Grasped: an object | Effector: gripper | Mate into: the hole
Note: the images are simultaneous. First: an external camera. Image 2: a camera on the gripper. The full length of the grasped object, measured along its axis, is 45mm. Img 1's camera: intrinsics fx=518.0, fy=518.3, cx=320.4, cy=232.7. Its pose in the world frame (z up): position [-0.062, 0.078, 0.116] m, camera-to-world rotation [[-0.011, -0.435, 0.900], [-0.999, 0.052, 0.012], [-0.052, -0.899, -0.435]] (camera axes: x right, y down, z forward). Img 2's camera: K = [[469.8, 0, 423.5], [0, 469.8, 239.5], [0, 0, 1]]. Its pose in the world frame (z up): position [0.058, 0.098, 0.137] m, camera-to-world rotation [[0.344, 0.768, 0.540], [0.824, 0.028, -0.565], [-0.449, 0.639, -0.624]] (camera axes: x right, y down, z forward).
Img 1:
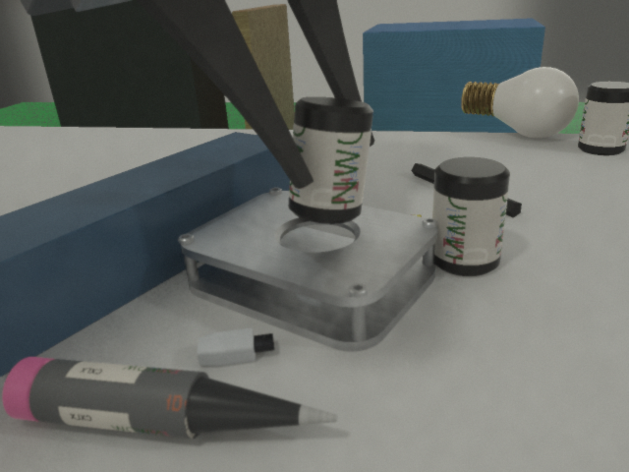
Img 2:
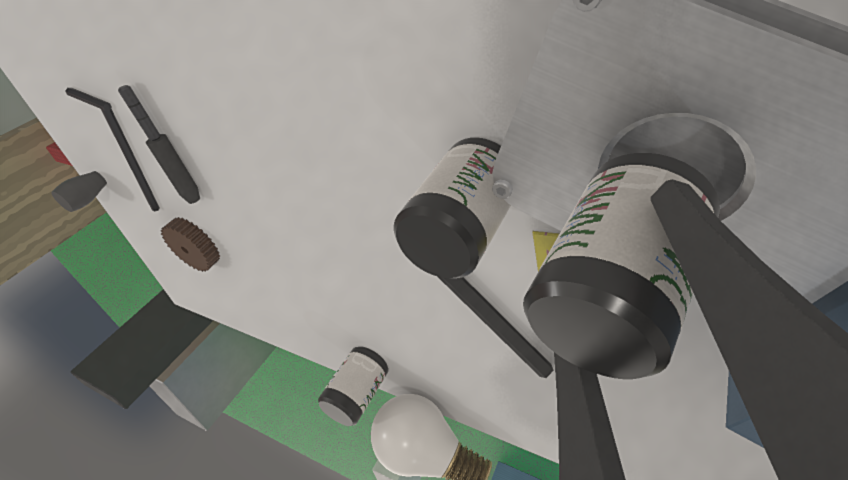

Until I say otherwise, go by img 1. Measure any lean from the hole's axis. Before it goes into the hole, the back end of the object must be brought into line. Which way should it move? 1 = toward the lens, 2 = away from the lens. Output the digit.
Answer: 1
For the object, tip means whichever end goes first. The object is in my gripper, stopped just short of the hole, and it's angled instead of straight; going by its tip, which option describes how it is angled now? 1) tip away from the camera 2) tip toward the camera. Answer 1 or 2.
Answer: 2
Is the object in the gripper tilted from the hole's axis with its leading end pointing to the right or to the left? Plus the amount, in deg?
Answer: 8° left
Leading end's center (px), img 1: (324, 212)
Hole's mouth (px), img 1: (317, 232)
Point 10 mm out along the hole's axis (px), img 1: (316, 210)
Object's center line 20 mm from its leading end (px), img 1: (328, 165)
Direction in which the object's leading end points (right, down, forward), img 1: [-0.09, 0.93, 0.36]
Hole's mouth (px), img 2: (670, 177)
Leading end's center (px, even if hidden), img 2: (652, 197)
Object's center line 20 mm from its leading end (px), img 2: (626, 253)
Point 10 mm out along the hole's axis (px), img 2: (665, 199)
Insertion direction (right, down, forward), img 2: [0.45, -0.64, 0.62]
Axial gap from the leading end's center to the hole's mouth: 8.6 mm
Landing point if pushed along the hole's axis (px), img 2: (656, 178)
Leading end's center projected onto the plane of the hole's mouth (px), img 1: (325, 231)
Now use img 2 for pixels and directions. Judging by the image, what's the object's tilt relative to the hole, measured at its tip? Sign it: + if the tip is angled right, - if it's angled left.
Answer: 7°
